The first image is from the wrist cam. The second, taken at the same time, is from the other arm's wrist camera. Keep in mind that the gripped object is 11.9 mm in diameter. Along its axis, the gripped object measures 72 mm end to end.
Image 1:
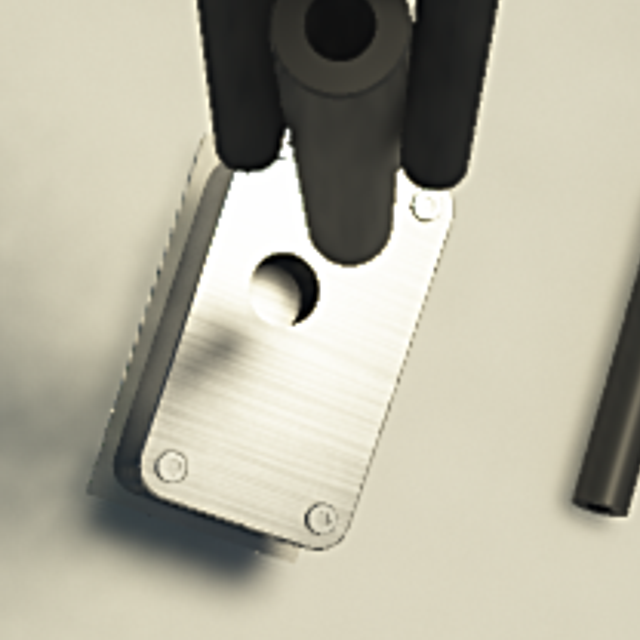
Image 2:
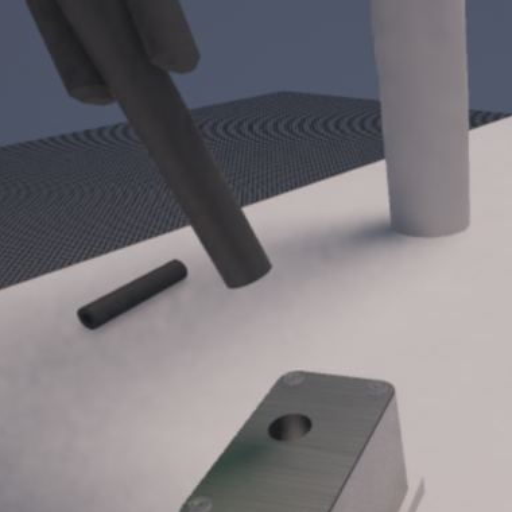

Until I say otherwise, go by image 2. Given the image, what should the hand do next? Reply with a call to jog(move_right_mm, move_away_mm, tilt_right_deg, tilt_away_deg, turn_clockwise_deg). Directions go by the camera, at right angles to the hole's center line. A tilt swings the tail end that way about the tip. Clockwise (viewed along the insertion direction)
jog(-0.1, -3.6, 14, -7, 0)
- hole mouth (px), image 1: (284,289)
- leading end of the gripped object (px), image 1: (349,223)
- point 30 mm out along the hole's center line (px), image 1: (330,264)
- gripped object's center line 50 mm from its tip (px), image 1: (344,107)
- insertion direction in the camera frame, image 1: [-0.24, -0.10, 0.97]
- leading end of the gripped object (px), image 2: (249,275)
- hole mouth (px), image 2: (290,427)
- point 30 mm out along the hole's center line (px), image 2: (264,333)
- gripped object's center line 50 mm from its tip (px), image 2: (118,44)
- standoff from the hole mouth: 44 mm
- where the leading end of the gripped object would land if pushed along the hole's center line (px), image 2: (288,419)
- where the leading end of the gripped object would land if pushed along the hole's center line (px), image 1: (279,267)

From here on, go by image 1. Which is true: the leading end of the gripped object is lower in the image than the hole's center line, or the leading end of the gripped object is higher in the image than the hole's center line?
higher

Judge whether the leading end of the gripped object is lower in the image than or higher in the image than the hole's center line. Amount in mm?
higher, 4 mm
